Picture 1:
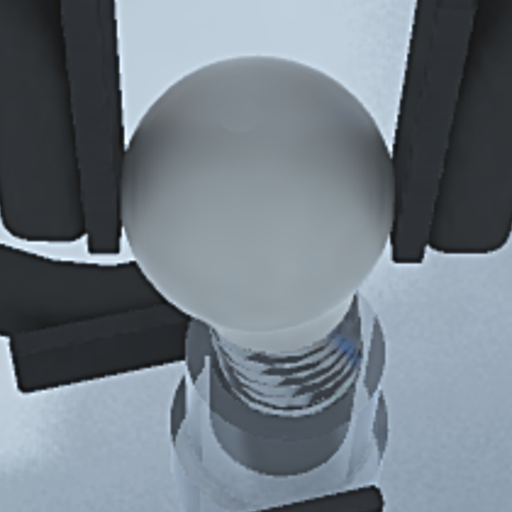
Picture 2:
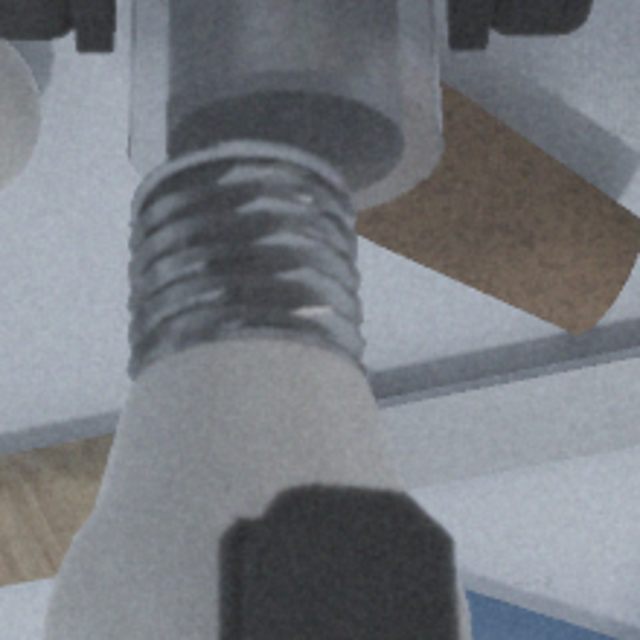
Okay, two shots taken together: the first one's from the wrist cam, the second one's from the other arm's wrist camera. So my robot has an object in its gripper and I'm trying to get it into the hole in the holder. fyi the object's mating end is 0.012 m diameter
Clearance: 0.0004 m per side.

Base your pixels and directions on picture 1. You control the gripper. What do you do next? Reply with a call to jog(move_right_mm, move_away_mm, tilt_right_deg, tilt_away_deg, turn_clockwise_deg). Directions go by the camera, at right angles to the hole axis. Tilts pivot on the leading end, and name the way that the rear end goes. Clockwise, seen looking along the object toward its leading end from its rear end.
jog(-0.6, 2.3, 8, 1, 0)
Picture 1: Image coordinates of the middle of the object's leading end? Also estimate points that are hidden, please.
[292, 355]
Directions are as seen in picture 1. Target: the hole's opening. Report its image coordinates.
[285, 348]
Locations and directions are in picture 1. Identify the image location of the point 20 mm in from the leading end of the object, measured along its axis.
[265, 228]
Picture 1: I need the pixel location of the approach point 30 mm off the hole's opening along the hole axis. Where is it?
[302, 144]
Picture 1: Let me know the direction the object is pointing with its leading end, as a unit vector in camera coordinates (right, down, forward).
[0.10, 0.51, 0.85]
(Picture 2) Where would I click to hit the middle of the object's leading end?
[241, 201]
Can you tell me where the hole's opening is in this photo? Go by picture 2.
[285, 150]
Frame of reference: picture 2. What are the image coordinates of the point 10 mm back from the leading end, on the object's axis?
[247, 367]
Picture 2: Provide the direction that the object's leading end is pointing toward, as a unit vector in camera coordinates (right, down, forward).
[-0.04, -0.77, 0.64]
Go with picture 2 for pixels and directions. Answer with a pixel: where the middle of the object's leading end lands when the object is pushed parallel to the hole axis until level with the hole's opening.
[241, 149]
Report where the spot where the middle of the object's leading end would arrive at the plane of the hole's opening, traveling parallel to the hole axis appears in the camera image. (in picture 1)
[291, 372]
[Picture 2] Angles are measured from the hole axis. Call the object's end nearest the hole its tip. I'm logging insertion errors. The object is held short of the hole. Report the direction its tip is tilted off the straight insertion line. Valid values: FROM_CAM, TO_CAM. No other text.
FROM_CAM
